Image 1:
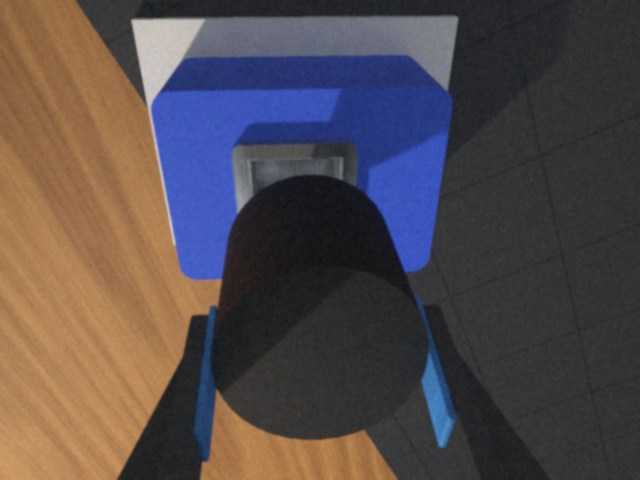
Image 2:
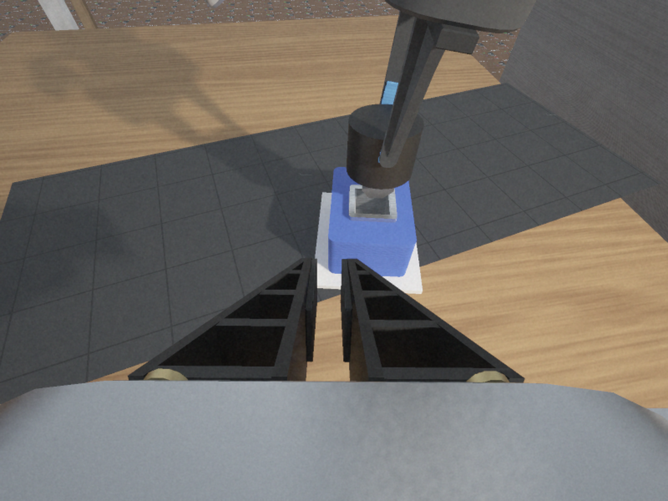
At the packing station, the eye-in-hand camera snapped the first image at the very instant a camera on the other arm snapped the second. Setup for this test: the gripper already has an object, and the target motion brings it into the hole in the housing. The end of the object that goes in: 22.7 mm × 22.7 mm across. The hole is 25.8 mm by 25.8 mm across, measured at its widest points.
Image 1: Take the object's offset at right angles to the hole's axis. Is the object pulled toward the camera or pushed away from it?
pushed
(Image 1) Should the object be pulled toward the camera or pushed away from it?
pulled
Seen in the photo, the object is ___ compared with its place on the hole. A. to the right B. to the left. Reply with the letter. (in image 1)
A
